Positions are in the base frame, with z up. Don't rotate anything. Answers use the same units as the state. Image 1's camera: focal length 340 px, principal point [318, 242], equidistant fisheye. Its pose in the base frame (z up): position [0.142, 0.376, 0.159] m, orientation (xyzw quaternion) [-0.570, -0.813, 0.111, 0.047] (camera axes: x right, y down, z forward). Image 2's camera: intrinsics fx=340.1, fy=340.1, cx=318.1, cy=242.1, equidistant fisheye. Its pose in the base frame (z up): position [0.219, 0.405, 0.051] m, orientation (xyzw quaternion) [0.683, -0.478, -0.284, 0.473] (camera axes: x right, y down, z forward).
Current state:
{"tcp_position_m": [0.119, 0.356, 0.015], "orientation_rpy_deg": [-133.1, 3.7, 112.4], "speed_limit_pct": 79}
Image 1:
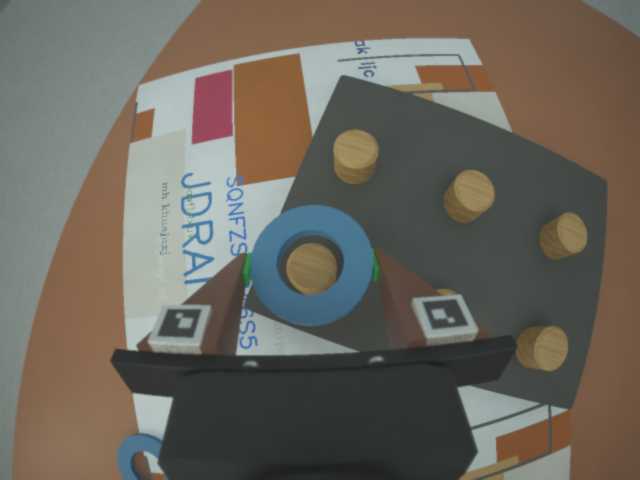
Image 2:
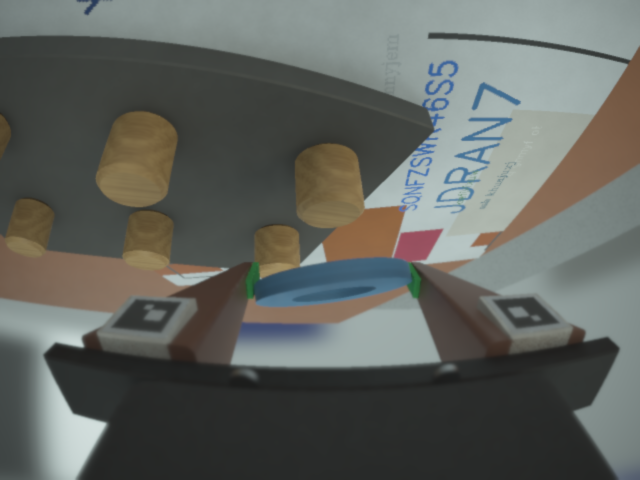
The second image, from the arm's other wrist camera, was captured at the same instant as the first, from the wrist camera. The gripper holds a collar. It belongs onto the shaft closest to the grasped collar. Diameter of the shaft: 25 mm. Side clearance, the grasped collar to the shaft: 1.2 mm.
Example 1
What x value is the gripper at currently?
0.119
